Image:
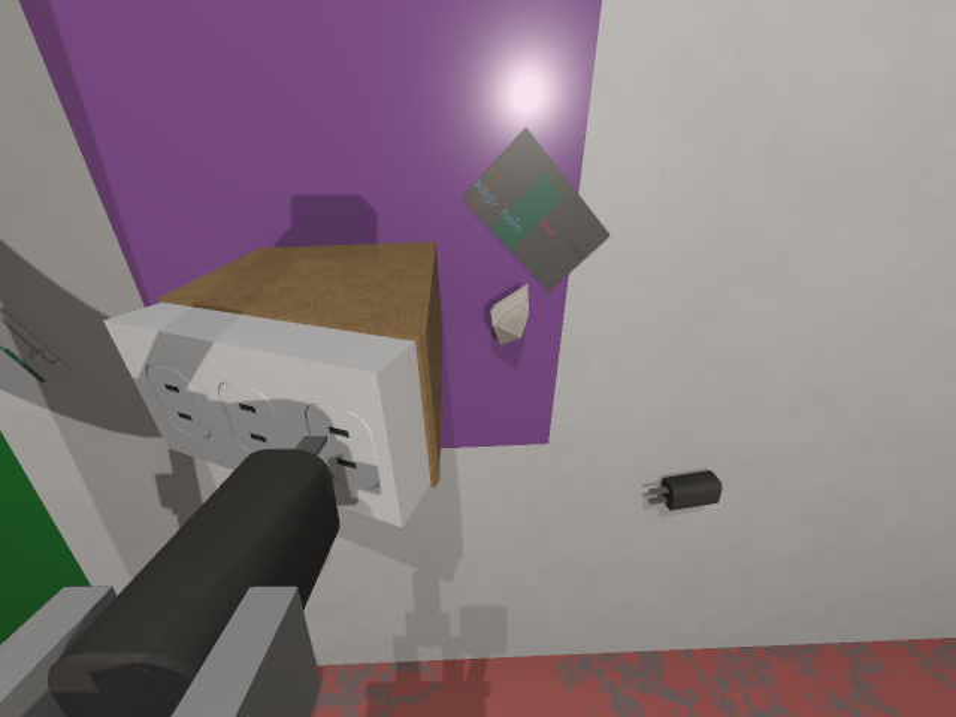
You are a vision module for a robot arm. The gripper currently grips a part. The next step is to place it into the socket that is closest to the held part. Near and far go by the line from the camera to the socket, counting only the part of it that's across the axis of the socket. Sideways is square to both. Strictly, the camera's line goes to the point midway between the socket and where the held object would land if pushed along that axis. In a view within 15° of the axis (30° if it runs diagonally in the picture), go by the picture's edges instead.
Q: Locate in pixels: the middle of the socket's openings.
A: (342, 448)
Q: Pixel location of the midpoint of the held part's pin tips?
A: (320, 456)
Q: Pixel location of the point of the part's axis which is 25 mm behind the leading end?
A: (277, 522)
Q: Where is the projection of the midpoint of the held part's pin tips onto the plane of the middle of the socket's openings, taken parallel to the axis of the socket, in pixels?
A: (339, 437)
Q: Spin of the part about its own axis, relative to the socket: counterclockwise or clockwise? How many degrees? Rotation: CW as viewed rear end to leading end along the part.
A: 0°
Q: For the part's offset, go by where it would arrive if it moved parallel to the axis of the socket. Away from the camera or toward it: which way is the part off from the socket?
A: toward
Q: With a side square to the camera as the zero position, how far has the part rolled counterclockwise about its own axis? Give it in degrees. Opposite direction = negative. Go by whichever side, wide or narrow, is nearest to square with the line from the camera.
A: 35
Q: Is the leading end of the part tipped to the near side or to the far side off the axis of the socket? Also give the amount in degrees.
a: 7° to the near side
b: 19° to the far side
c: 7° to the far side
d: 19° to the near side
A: b
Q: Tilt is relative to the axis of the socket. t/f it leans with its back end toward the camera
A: true
